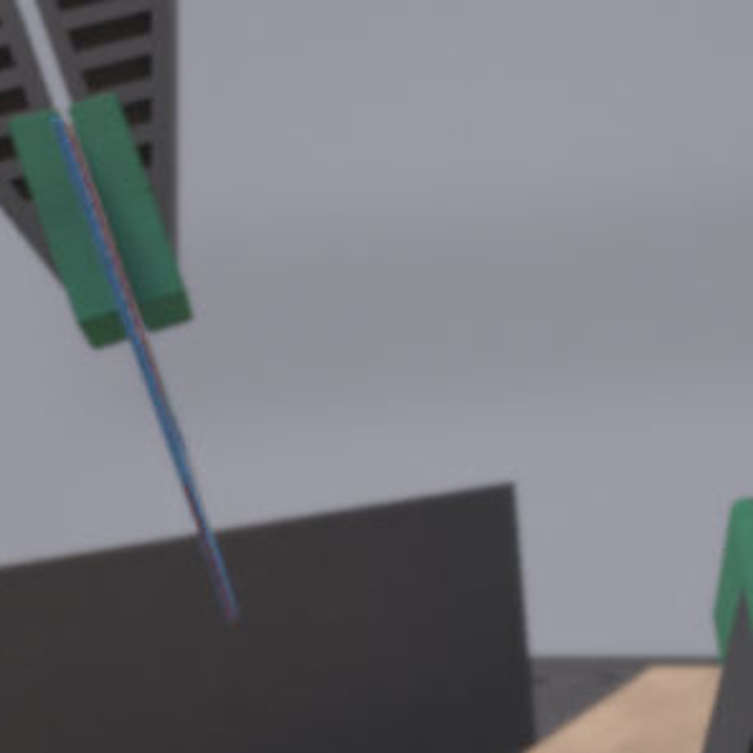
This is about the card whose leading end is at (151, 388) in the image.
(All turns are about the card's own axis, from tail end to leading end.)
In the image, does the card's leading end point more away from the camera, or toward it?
Toward
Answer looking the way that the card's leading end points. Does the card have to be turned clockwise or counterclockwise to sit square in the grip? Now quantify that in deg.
0°
